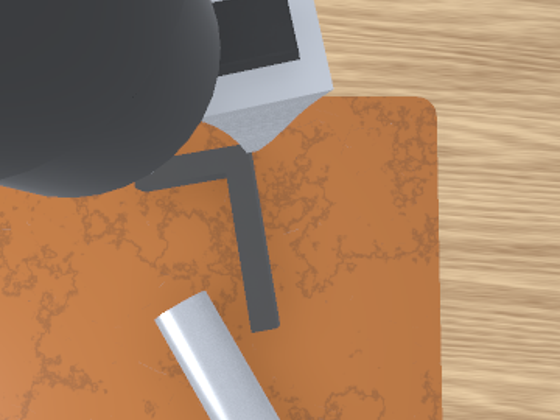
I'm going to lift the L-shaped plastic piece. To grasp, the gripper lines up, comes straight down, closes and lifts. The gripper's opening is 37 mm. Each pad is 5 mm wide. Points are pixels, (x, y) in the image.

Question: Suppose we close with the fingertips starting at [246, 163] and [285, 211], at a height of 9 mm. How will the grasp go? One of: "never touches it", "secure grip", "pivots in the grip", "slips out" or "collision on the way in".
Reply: collision on the way in
